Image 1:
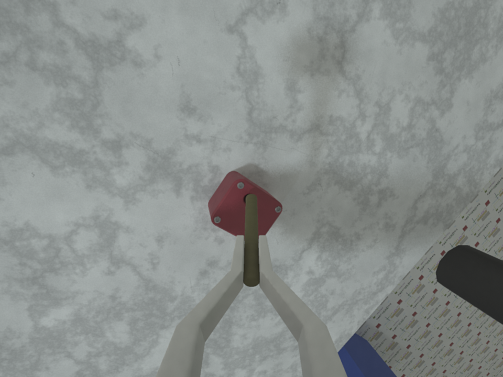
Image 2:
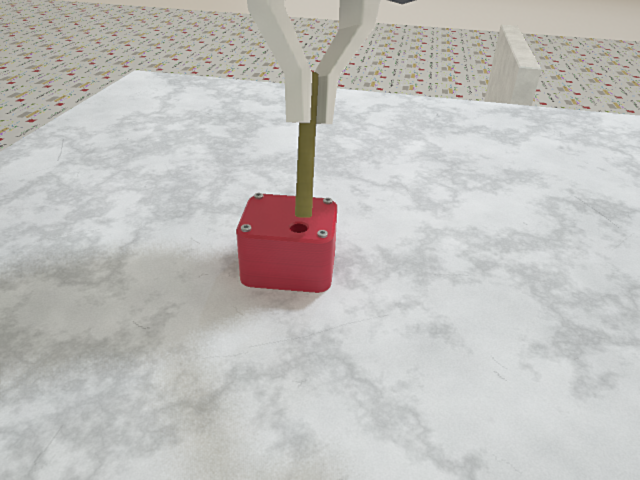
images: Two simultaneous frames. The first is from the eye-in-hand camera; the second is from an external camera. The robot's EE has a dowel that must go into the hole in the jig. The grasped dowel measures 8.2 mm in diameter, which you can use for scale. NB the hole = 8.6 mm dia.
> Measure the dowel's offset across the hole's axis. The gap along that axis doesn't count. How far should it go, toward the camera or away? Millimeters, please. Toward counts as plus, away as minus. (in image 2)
-3 mm
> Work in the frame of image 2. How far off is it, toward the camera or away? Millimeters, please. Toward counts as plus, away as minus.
+3 mm
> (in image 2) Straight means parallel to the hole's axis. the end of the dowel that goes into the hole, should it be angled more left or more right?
right
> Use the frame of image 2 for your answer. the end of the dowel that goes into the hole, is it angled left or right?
left
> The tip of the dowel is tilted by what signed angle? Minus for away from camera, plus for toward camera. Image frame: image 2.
+25°
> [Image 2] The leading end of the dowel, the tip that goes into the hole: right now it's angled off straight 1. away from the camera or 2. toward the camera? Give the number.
2
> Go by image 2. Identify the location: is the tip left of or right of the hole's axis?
Right
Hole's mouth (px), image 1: [249, 199]
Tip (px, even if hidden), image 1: [251, 197]
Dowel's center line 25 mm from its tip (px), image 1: [251, 222]
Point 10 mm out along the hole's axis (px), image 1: [252, 203]
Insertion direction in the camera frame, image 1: [-0.26, -0.26, 0.93]
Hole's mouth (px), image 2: [298, 226]
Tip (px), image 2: [303, 216]
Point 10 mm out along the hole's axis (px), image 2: [298, 209]
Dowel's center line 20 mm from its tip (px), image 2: [305, 175]
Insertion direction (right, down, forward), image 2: [-0.03, 0.82, 0.58]
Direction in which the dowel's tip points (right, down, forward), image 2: [-0.05, 0.98, 0.17]
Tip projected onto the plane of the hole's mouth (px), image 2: [303, 230]
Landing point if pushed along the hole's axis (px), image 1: [248, 194]
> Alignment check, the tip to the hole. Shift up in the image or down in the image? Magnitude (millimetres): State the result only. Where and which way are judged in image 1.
4 mm down
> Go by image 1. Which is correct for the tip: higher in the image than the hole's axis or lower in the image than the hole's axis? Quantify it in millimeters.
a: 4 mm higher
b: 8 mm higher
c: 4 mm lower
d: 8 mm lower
a
